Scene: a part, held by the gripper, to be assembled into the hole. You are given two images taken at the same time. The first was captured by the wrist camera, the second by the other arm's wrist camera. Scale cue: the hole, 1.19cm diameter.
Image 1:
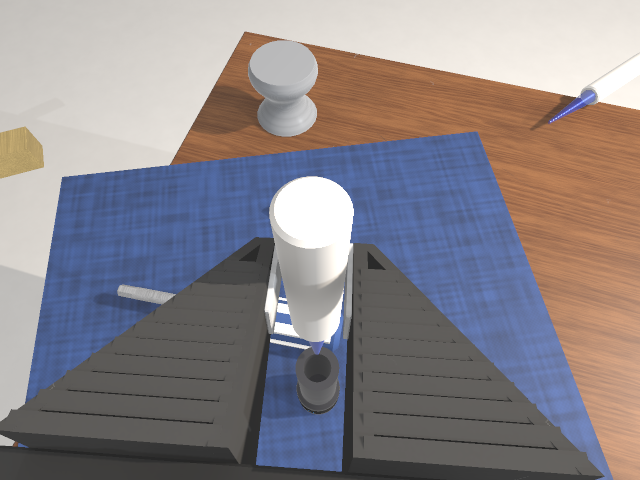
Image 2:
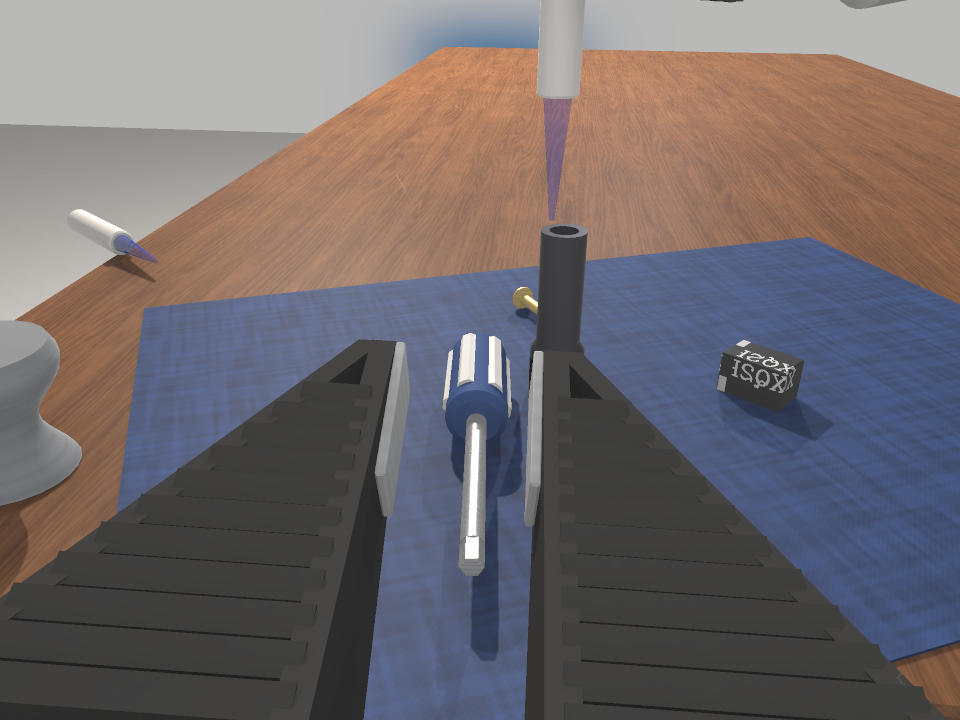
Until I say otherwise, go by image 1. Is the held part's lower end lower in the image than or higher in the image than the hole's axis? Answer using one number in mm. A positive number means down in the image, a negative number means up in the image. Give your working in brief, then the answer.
Bottom at (316, 352), hole at (317, 367)
Gap along the axis ≈ 4.8 mm
Pushed straight in, it lands at (317, 354)
Its miss has a component of 13.2 px up in the image
Scale that way ≈ 2.36 px/mm
Offset = 13.2 / 2.36 = 5.6 mm
Answer: -5.6
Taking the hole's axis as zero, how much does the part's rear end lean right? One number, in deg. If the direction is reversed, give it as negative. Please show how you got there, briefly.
Bottom at (316, 352)
50 mm back along its center line: (315, 315)
If it were straight, that would be at (315, 315)
The difference has a component of 0.0 px left
At about 3.13 px/mm, that's 0.0 / 3.13 = 0.0 mm
Its rear end leans asin(0.0 / 50) = 0° that way
Answer: 0
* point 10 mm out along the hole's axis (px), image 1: (317, 363)
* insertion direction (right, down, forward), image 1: [0.00, 0.45, 0.89]
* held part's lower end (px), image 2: (551, 219)
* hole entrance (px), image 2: (564, 230)
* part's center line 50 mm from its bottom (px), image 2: (558, 87)
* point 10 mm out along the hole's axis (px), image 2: (565, 206)
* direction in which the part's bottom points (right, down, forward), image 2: [-0.01, 0.90, 0.45]
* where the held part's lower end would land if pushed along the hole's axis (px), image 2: (550, 231)
